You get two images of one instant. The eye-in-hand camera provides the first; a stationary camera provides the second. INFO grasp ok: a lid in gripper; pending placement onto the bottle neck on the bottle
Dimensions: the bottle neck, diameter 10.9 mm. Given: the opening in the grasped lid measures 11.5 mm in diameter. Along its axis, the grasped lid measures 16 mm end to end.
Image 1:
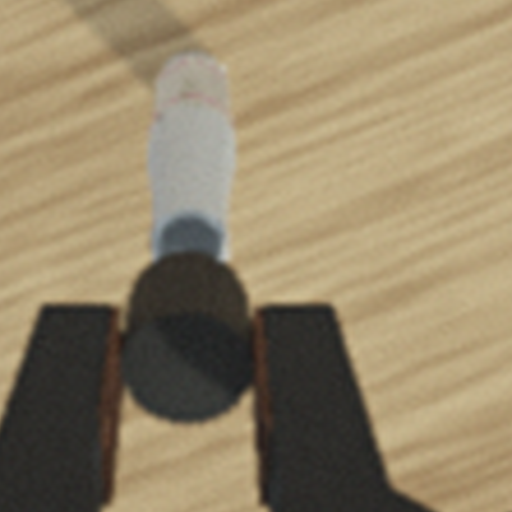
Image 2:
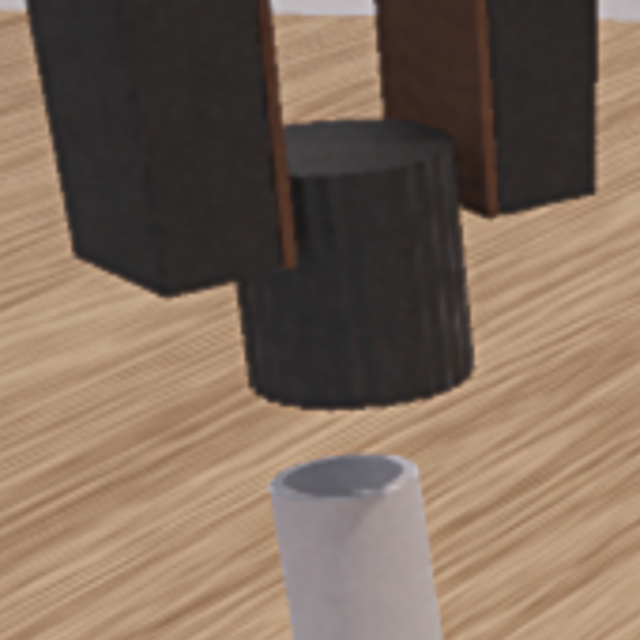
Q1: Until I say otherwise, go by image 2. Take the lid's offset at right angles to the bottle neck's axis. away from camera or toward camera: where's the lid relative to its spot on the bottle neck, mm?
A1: toward camera, 4.1 mm

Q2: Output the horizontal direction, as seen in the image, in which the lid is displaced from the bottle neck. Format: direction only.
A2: right

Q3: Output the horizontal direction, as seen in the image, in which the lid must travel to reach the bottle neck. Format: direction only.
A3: left

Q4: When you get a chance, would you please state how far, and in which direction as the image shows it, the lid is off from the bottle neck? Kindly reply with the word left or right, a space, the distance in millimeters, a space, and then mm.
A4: right 2.4 mm

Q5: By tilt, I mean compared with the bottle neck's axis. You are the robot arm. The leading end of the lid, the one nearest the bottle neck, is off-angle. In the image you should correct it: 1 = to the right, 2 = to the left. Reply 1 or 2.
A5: 1

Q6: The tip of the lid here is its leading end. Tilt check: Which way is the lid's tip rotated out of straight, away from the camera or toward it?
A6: The tip is rotated 2.6° away from the camera.

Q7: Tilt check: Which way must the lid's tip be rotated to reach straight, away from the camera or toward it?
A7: The tip must be rotated 2.6° toward the camera.

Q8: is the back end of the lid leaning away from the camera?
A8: no
